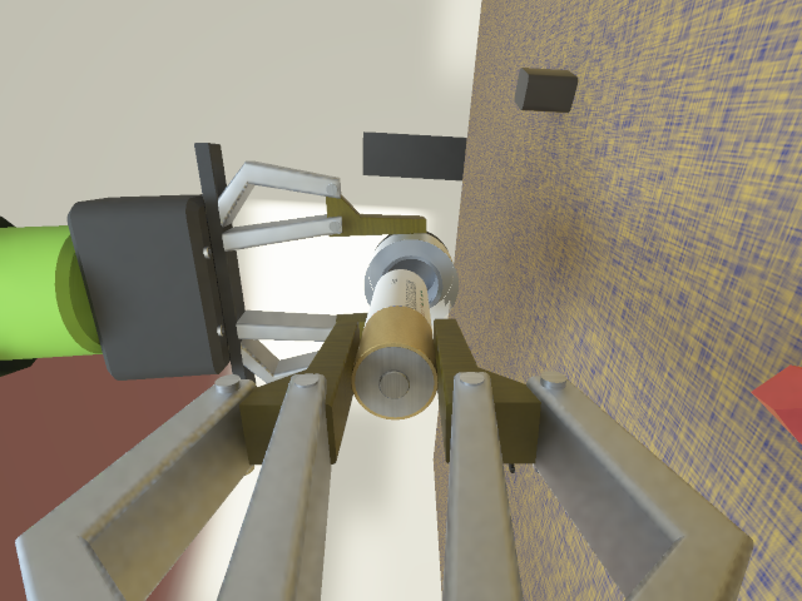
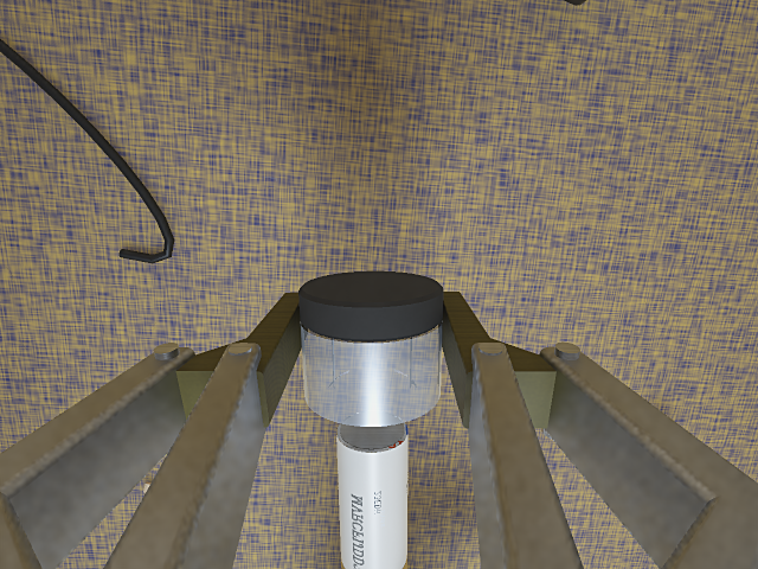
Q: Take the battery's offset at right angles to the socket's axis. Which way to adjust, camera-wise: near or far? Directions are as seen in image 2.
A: Far.
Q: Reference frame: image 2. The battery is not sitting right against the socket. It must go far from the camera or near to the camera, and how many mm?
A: Far from the camera, by 4.0 mm.
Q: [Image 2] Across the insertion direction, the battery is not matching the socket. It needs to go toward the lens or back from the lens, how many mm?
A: Back from the lens, 4.0 mm.
